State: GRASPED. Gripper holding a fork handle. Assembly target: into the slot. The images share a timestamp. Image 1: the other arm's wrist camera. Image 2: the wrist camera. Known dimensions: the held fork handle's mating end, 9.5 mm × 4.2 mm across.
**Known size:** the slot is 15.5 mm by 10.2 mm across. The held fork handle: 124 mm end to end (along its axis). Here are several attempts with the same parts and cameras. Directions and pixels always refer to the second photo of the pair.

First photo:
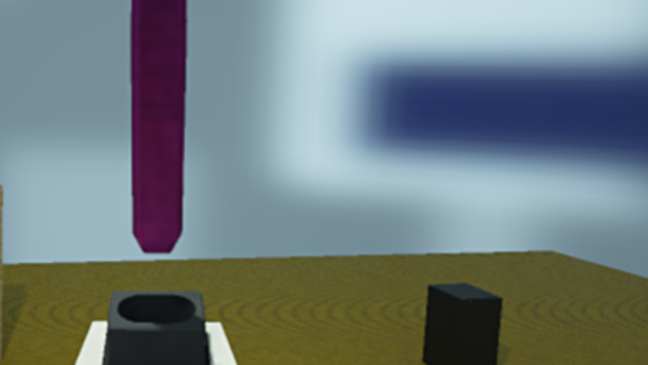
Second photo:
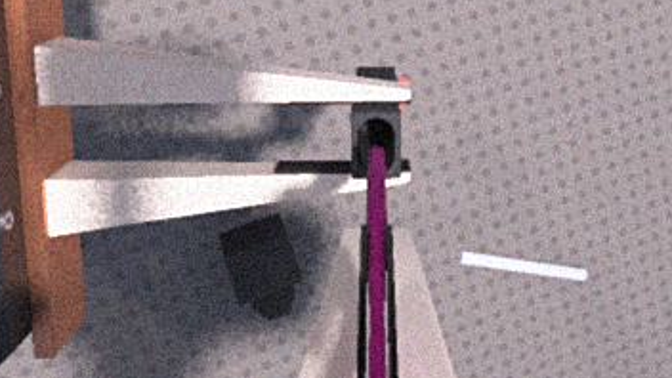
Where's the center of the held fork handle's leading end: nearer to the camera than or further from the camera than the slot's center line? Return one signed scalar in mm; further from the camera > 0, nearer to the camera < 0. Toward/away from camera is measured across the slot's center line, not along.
0

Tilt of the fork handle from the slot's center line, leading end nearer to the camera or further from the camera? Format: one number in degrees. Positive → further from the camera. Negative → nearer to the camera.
0

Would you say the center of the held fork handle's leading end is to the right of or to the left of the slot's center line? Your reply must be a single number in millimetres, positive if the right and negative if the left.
0
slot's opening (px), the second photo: (376, 145)
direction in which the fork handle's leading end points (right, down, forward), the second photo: [-0.03, -0.18, 0.98]

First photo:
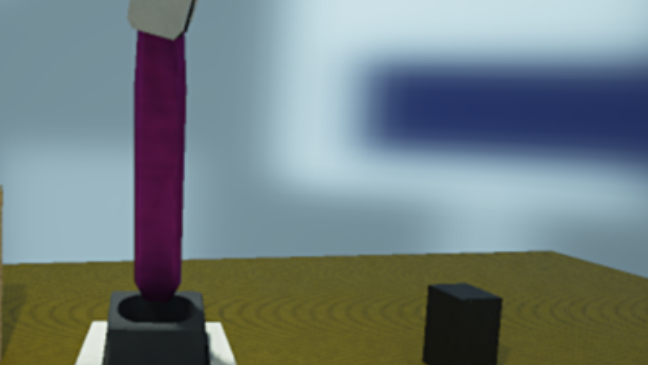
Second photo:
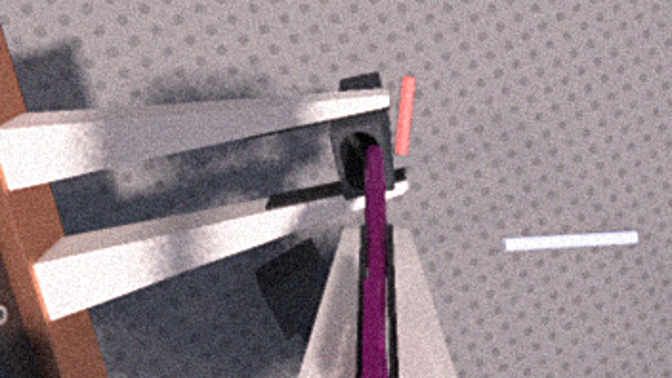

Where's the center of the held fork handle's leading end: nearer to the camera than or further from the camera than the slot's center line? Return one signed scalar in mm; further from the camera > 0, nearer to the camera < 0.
-1

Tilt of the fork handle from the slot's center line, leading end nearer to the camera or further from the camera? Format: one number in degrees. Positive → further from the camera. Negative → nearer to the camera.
0

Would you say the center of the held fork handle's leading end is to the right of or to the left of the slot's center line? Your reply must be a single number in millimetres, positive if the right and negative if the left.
3
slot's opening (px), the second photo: (362, 161)
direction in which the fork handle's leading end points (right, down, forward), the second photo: [-0.03, -0.18, 0.98]
